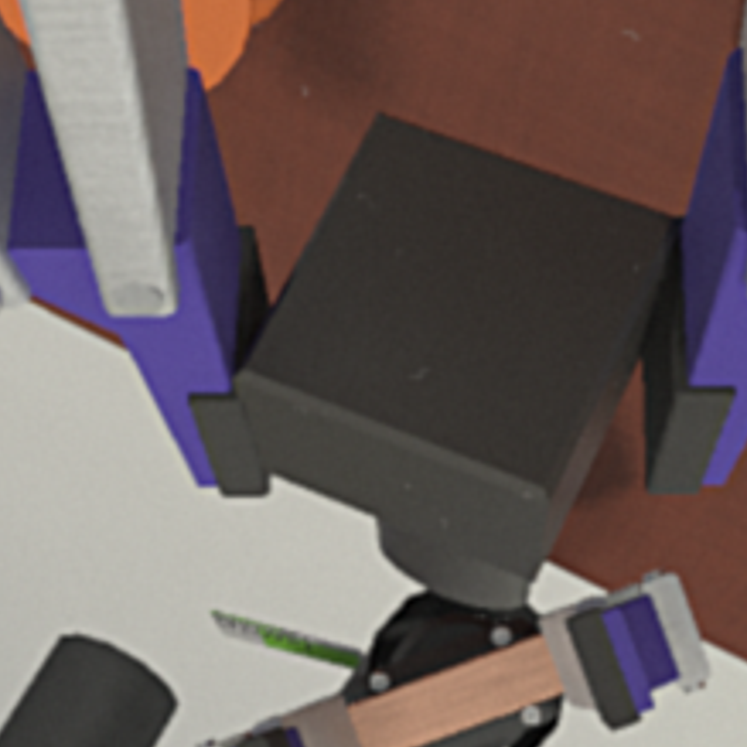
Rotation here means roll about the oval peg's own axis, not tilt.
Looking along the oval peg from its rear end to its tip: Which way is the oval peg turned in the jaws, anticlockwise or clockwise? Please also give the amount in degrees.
clockwise, 24 degrees
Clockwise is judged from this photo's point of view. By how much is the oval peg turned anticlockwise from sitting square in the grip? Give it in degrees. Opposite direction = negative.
-24
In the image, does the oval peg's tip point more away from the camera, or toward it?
away
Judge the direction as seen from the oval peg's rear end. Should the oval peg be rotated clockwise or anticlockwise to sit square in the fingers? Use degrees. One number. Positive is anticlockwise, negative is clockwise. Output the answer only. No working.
24
